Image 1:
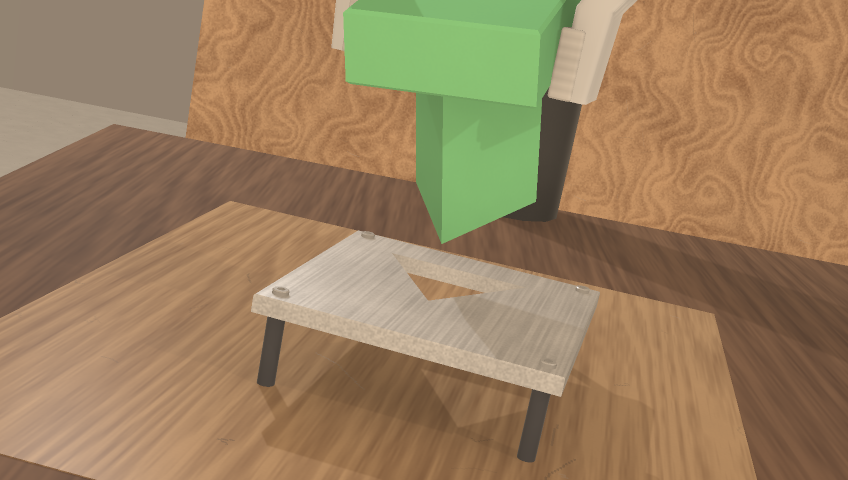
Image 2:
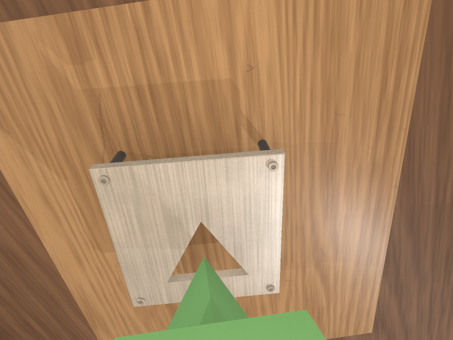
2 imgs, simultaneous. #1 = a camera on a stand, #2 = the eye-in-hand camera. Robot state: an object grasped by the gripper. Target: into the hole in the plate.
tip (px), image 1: [464, 208]
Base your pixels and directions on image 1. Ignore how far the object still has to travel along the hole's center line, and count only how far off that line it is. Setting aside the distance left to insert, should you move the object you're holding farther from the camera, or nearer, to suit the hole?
Nearer
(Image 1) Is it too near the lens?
No
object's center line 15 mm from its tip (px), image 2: [210, 325]
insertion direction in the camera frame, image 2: [-0.06, -0.45, 0.89]
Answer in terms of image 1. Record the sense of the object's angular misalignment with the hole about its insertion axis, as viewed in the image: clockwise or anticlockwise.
clockwise
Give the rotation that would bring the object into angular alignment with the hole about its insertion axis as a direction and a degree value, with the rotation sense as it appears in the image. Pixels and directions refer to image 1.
anticlockwise 3 deg
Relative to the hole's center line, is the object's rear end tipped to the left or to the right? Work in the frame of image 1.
left
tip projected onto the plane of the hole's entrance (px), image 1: [450, 276]
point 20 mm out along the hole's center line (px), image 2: [205, 293]
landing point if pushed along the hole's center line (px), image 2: [207, 266]
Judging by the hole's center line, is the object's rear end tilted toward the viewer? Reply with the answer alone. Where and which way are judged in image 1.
yes
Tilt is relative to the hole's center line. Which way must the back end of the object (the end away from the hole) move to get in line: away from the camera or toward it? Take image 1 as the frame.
Away from the camera
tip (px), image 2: [207, 302]
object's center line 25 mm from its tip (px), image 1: [466, 134]
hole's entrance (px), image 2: [206, 261]
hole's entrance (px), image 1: [448, 279]
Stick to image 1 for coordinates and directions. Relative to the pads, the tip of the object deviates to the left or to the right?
right
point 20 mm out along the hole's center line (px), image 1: [461, 218]
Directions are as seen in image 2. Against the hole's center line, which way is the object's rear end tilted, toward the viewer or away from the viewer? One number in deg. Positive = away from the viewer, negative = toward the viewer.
-18
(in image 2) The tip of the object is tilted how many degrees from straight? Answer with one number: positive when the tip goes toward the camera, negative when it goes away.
-18°
